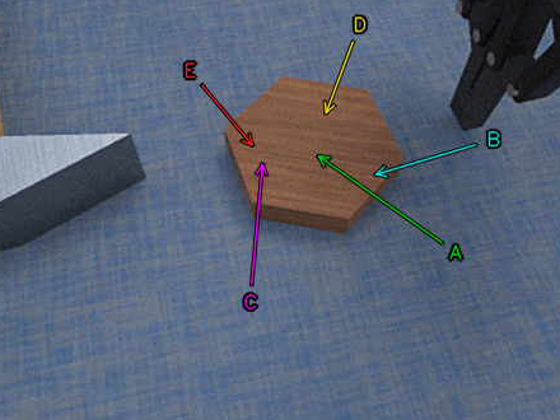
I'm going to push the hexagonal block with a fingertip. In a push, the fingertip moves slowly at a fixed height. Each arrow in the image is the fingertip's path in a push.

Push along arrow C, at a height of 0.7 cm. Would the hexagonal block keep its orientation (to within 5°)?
No
